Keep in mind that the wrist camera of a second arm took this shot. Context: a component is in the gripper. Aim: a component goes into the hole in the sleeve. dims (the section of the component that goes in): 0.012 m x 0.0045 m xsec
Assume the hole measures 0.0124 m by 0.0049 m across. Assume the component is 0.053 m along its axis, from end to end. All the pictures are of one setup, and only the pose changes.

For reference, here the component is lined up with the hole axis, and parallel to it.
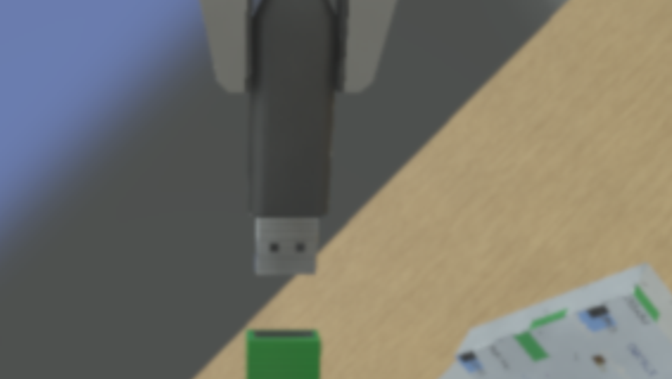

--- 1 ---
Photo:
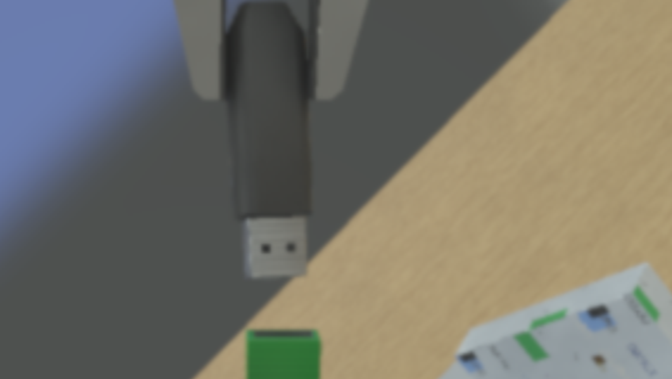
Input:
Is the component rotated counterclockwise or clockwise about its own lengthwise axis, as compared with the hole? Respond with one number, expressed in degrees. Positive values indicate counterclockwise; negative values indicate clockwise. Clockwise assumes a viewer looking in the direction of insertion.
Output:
15
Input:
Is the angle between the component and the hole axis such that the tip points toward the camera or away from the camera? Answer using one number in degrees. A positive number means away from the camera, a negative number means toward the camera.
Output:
-16
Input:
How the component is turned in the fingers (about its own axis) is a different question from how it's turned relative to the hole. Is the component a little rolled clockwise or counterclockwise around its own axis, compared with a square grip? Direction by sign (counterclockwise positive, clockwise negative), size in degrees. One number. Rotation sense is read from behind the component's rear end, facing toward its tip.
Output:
14
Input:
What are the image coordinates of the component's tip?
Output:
(276, 277)
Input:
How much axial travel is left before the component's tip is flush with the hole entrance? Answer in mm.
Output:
12.0 mm

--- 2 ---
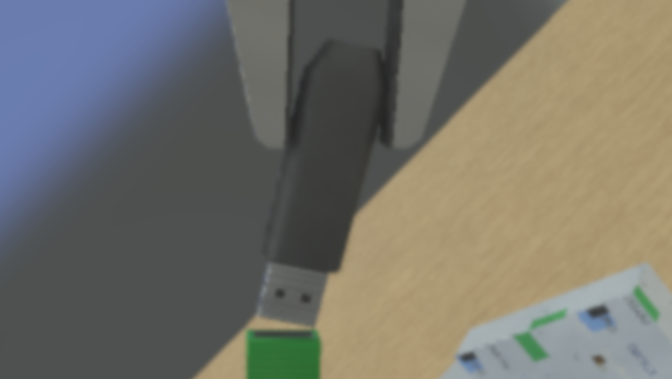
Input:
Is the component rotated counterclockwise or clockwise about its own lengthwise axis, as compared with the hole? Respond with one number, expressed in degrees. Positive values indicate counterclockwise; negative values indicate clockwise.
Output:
0
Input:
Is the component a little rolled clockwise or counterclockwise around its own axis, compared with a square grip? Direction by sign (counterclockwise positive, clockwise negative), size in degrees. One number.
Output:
0
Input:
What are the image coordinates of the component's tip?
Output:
(285, 319)
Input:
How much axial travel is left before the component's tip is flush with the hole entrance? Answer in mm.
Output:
4.3 mm
